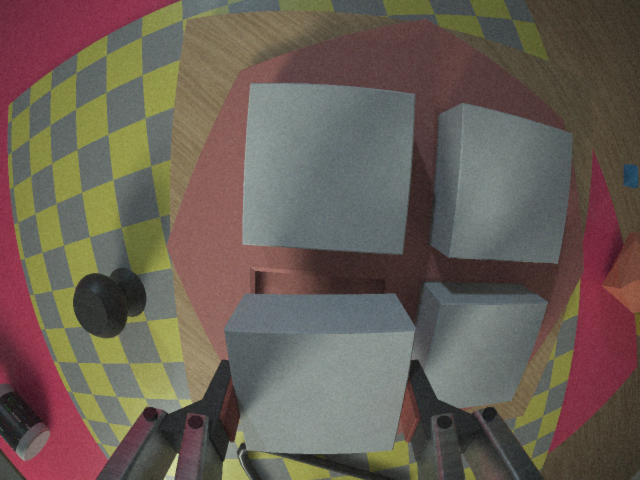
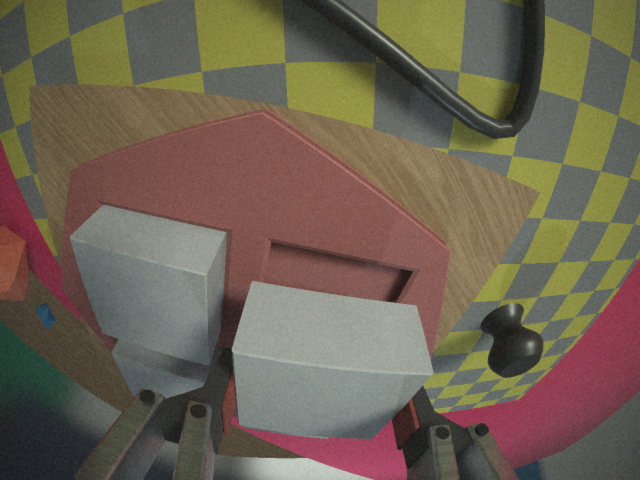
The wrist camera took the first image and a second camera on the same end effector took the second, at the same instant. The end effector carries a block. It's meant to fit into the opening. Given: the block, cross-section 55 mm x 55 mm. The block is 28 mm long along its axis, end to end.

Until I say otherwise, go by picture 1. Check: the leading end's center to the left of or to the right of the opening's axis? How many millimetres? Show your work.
Leading end at (320, 357), opening at (316, 334)
Gap along the axis ≈ 18.4 mm
Pushed straight in, it lands at (320, 334)
Its miss has a component of 4.2 px right
Scale that way ≈ 2.22 px/mm
Offset = 4.2 / 2.22 = 1.9 mm
Final answer: Right, 1.9 mm
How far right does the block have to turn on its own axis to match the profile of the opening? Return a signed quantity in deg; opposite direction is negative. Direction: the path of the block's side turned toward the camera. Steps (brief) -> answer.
Across its leading end, its midline runs from (253, 355) to (386, 355)
Matched to the opening, that would run from (252, 351) to (386, 358)
So it's rolled about 4° left
Final answer: 4
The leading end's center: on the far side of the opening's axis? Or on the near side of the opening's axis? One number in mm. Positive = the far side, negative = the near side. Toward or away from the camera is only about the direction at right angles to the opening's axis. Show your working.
Picture 1: leading end at (320, 357), opening at (316, 334)
Picture 2: leading end at (321, 343), opening at (326, 309)
Let g be the gap along the axis, d the offset away from picture 1's camera, and s the offset to the right in picture 1
s ≈ 1.9 mm
In picture 1 it looks 9.1 mm out along the axis: 0.5 g + 0.87 d - 0.01 s = 9.1
In picture 2 it looks 13.3 mm out along the axis: 0.73 g - 0.66 d - 0.16 s = 13.3
Solving: g = 18.5 mm, d = -0.2 mm
Final answer: -0.2
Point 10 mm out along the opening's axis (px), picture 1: (315, 346)
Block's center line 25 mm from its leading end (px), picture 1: (320, 398)
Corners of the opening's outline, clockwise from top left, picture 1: (254, 271), (386, 280), (369, 384), (257, 376)
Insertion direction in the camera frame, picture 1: [0.02, -0.21, 0.98]
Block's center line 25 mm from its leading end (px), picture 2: (319, 402)
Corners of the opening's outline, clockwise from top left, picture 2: (270, 243), (413, 272), (365, 354), (255, 336)
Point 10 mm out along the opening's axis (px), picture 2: (326, 327)
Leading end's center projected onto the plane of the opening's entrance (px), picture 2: (322, 309)
